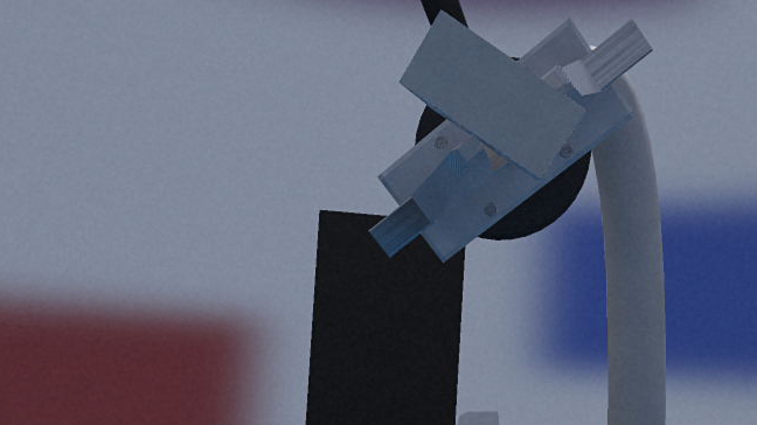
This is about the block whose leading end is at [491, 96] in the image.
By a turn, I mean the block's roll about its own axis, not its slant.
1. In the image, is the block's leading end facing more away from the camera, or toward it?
toward

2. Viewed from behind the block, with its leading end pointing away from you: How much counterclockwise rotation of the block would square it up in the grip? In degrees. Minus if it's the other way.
19

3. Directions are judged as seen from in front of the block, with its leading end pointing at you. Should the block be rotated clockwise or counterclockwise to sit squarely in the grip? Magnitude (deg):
19° clockwise
